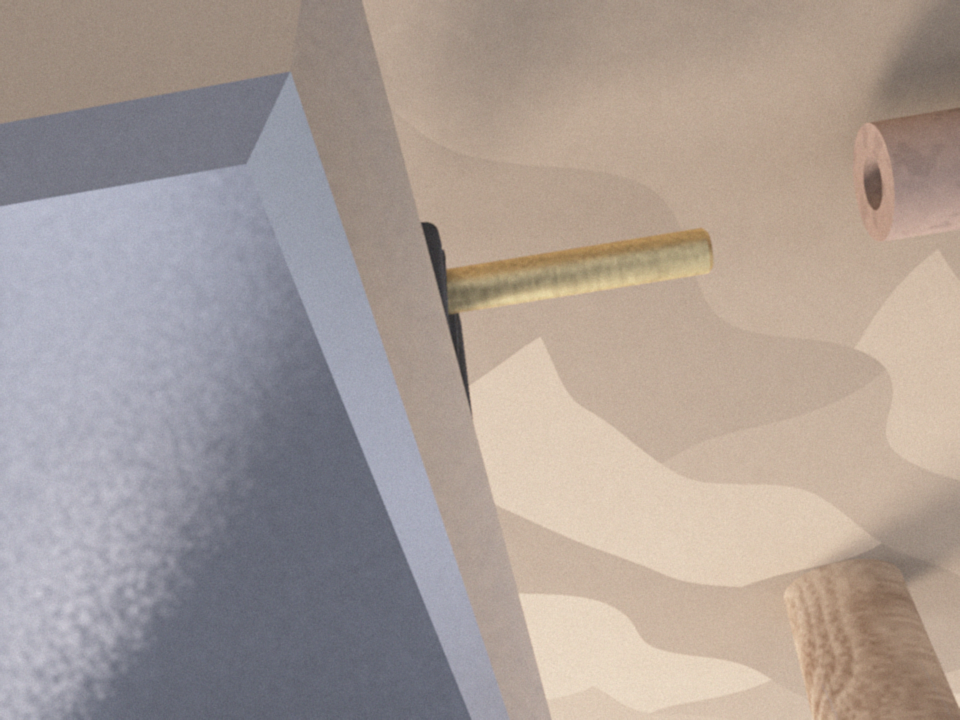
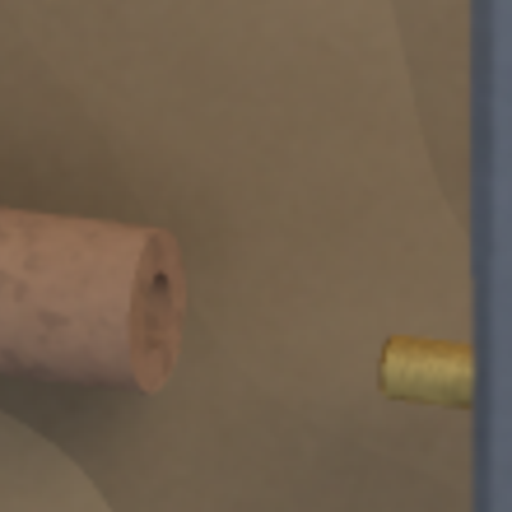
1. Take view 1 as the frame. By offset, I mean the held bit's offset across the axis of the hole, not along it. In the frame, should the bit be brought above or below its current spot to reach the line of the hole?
Above
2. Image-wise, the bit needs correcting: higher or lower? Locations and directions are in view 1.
Higher
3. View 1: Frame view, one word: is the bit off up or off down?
down
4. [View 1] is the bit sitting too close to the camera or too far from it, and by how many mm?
too close to the camera, 2.4 mm
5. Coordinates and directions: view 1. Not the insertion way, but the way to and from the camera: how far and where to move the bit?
2.4 mm farther from the camera
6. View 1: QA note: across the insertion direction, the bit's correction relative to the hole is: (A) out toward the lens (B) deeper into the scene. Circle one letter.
B
